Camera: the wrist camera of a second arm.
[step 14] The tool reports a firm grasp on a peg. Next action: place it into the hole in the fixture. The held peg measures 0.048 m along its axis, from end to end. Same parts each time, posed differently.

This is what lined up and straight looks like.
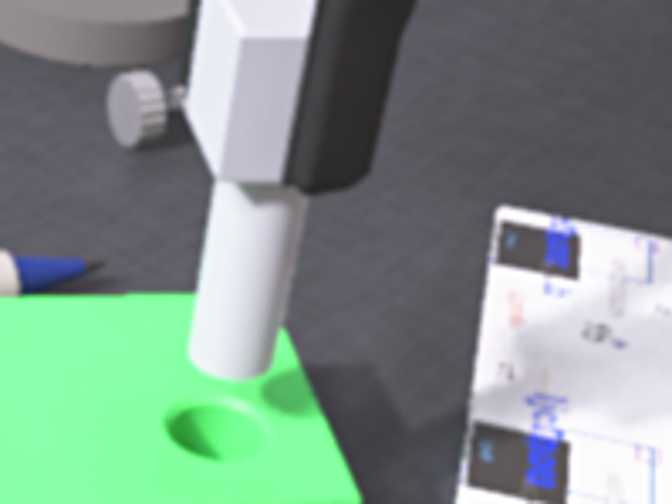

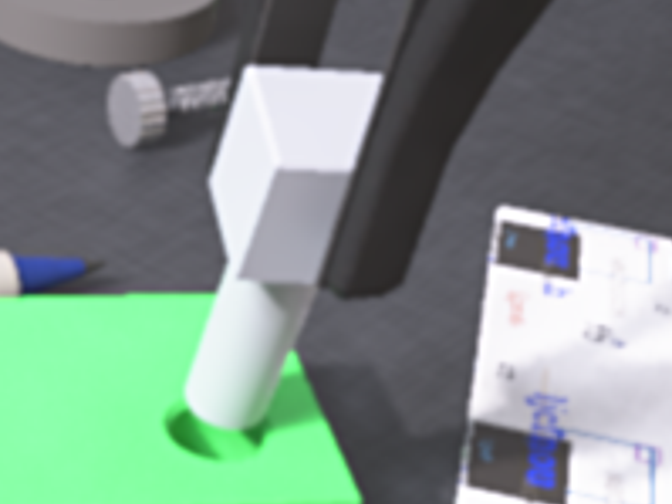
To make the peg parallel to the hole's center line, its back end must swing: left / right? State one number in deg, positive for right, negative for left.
-7

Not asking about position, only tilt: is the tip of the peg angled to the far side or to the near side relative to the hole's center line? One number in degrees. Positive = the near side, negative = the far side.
-11

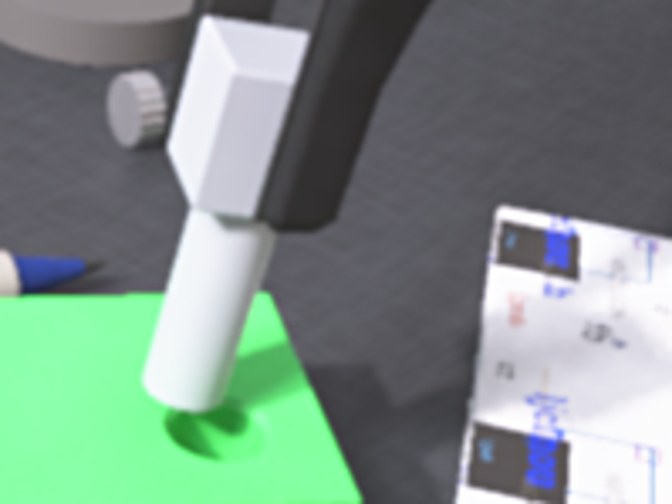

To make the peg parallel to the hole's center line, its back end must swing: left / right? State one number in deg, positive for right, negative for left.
-7

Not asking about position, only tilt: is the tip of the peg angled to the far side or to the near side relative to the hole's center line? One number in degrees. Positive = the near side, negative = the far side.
5

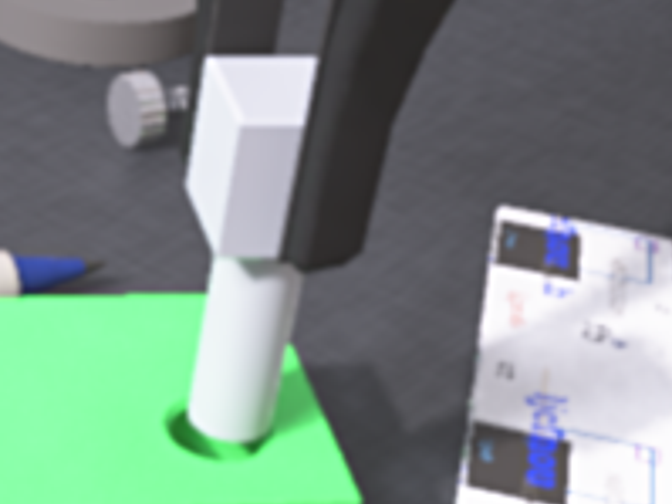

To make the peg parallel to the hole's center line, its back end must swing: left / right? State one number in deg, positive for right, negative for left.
0

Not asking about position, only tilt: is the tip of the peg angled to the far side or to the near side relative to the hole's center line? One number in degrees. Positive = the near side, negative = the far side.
0

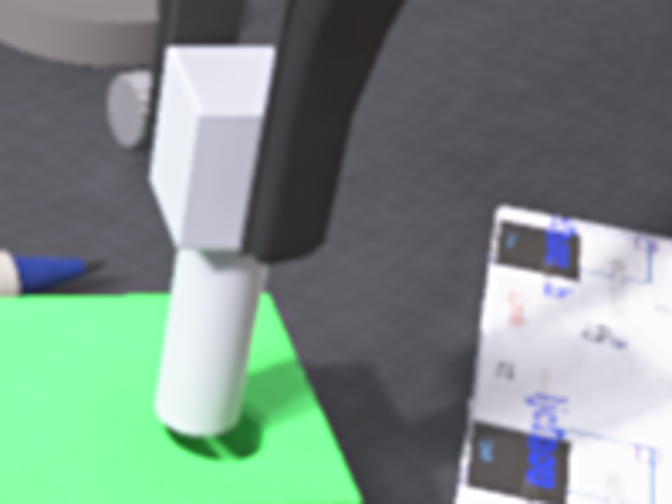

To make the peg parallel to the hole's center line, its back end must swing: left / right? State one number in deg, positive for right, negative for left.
0

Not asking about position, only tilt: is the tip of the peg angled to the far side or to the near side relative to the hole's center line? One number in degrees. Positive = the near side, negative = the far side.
0

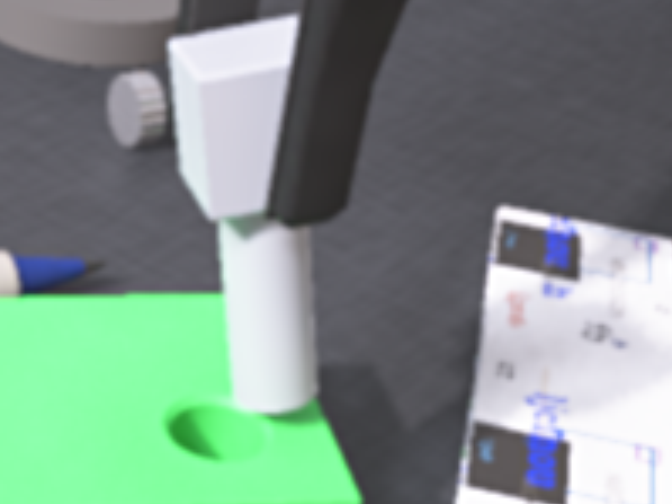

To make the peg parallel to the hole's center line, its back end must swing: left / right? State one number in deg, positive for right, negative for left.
14

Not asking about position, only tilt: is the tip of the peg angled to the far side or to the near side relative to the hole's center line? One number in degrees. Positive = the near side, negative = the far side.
5

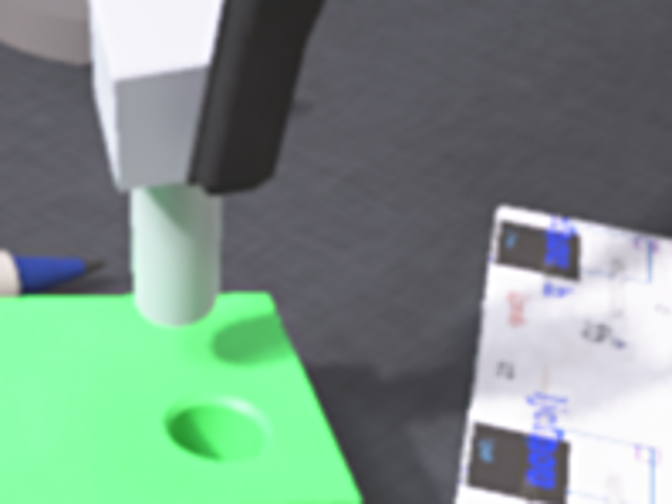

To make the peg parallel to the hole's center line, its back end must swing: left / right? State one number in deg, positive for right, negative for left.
5

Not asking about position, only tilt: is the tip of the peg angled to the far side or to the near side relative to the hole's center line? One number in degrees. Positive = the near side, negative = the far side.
-18
